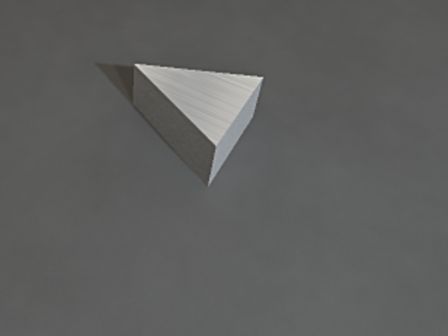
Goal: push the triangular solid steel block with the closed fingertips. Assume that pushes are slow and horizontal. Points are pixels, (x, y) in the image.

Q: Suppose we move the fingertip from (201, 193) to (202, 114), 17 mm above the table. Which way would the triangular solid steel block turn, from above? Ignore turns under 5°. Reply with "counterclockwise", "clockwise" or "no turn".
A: counterclockwise
